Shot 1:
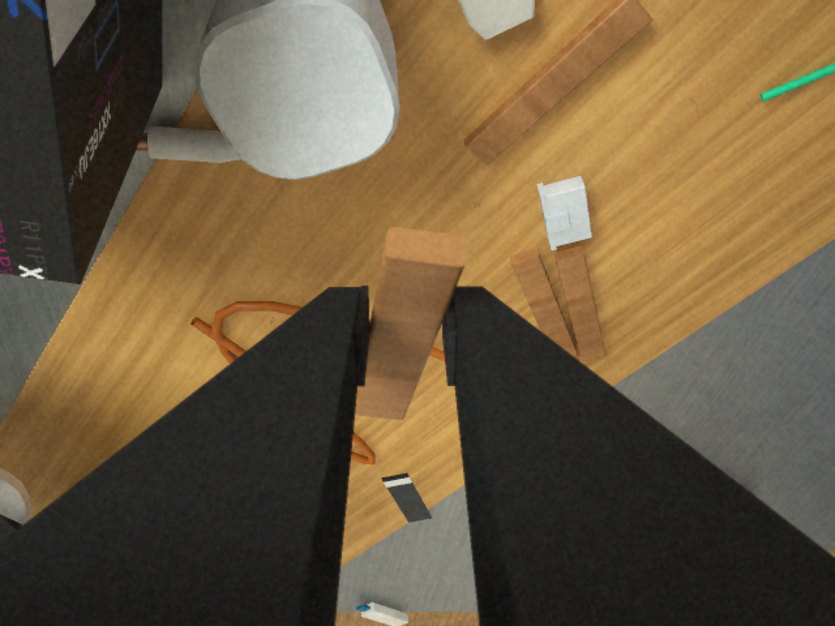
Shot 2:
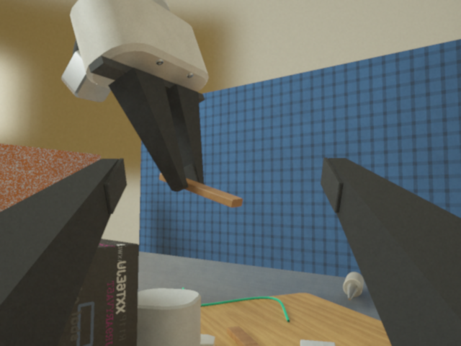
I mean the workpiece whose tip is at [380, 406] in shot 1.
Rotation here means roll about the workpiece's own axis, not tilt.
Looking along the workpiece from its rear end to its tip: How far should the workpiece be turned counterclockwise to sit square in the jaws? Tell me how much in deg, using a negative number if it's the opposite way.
+4.2
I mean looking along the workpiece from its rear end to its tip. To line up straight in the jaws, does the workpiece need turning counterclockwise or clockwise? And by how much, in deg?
counterclockwise, 4.2°
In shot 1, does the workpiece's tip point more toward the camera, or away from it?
away
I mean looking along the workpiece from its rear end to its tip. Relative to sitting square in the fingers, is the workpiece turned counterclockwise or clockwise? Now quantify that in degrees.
clockwise, 4.2°
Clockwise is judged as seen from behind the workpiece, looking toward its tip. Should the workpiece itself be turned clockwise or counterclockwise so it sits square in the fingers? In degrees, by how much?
counterclockwise, 4.2°
